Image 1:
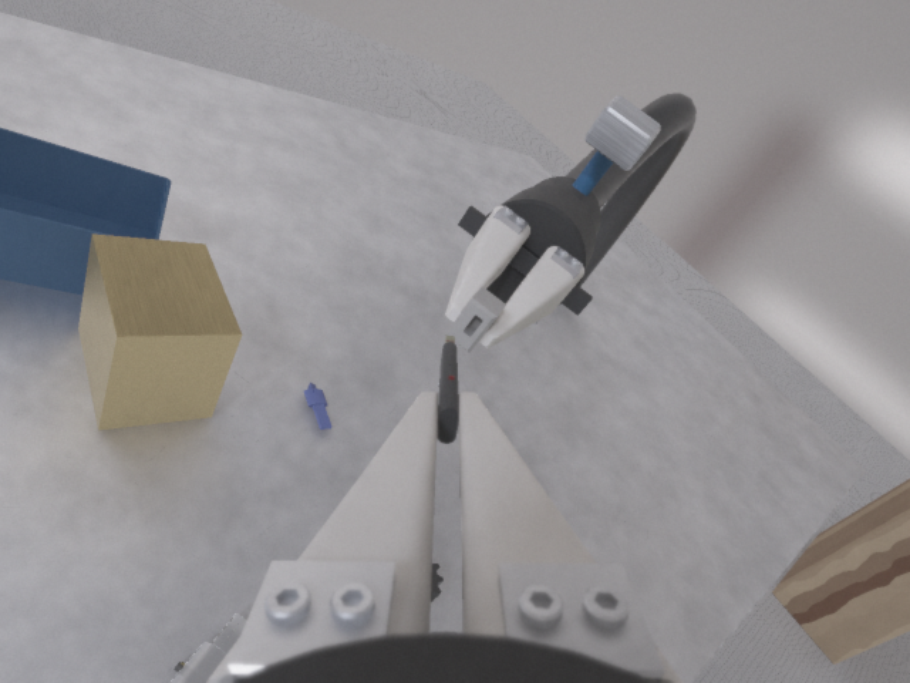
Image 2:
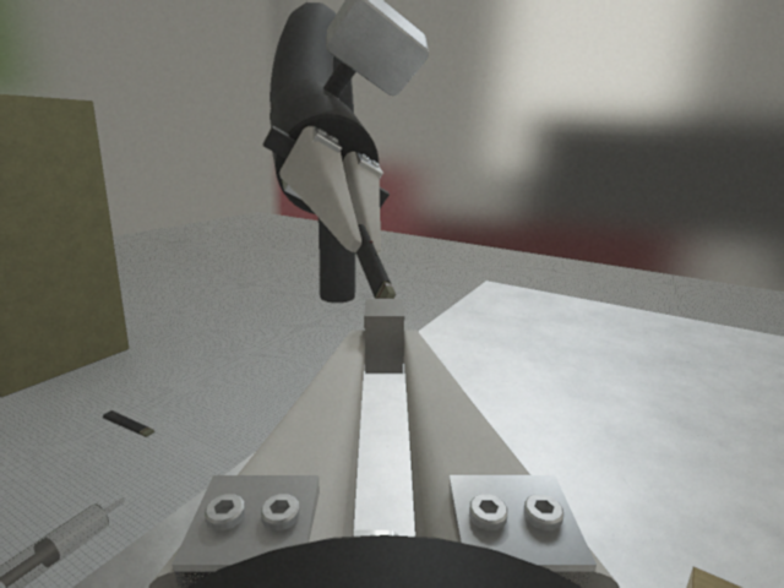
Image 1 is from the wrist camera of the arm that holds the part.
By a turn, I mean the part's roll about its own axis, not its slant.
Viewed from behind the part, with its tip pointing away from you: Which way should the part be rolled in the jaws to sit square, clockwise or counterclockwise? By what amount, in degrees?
counterclockwise, 8°
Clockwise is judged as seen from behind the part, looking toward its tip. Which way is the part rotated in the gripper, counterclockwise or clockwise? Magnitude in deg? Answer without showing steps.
clockwise, 8°
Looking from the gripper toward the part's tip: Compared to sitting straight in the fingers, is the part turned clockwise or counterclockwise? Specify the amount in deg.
clockwise, 8°
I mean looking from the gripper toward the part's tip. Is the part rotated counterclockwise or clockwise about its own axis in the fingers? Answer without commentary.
clockwise
